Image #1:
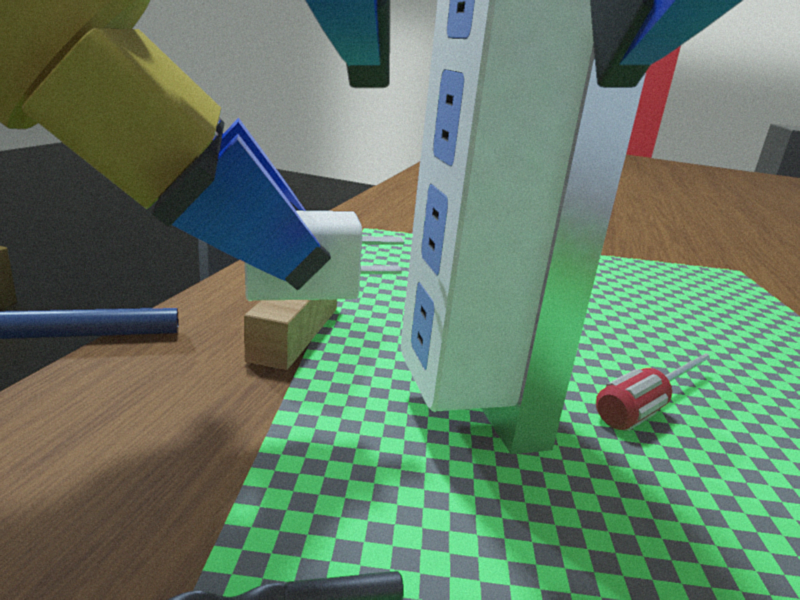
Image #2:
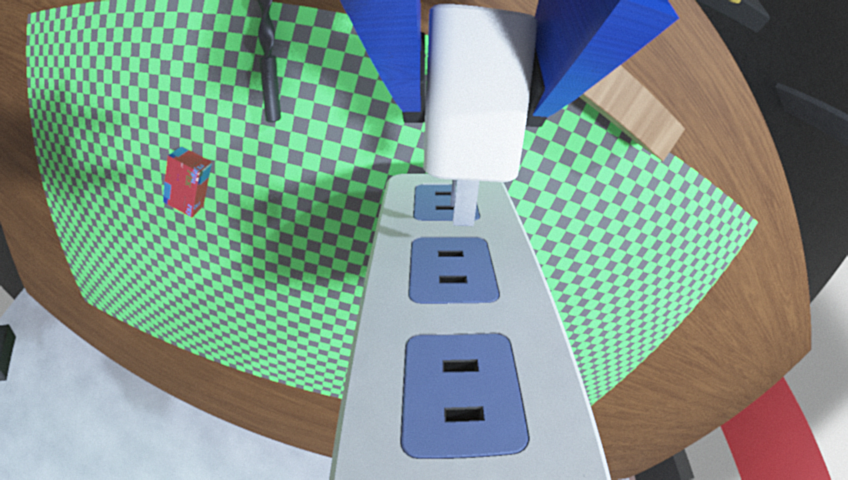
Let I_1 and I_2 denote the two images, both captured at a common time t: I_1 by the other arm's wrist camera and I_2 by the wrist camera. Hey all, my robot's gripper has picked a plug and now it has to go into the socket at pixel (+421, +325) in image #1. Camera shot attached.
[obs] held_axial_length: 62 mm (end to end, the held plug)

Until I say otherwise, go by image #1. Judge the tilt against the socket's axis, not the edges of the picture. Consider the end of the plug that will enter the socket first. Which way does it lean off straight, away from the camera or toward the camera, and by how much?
Toward the camera, 3°

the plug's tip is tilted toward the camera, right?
yes

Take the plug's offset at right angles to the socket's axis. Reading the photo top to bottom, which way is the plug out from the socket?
Toward the top

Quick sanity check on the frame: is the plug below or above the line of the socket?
Above

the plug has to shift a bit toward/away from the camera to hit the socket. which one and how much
away, 9.3 mm

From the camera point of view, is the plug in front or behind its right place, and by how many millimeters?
In front, 9.3 mm
